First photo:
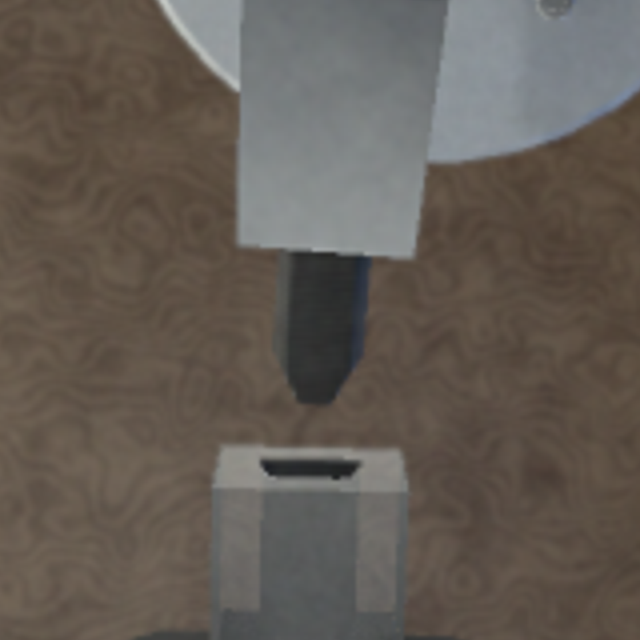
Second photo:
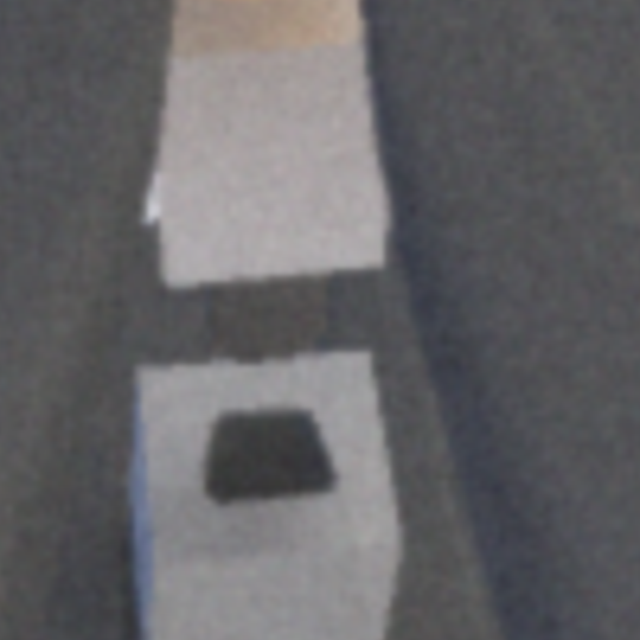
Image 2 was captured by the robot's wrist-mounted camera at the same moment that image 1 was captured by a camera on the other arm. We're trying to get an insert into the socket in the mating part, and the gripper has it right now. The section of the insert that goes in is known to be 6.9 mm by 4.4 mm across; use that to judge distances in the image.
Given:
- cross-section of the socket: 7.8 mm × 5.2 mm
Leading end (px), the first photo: [313, 400]
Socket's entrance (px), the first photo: [310, 468]
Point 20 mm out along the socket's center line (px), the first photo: [316, 212]
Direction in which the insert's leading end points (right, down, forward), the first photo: [-0.07, 0.94, 0.33]
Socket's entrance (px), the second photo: [266, 453]
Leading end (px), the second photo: [264, 348]
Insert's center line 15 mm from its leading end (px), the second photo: [263, 171]
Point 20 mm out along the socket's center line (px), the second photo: [288, 261]
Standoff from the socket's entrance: 6 mm
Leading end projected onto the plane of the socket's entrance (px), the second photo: [258, 404]
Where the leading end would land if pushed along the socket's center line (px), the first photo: [312, 479]
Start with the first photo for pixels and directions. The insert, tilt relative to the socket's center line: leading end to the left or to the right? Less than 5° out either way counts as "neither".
neither
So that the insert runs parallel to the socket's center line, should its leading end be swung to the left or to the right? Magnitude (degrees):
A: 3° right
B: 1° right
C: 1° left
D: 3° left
A
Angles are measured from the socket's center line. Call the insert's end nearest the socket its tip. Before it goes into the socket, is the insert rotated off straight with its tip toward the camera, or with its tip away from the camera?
It's rotated with its tip away from the camera.
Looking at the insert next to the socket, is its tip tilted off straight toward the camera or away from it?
Its tip is tilted off away from the camera.
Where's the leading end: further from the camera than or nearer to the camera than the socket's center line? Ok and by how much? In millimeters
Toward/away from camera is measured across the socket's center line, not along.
Nearer, 3 mm
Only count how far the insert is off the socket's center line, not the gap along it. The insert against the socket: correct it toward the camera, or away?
away
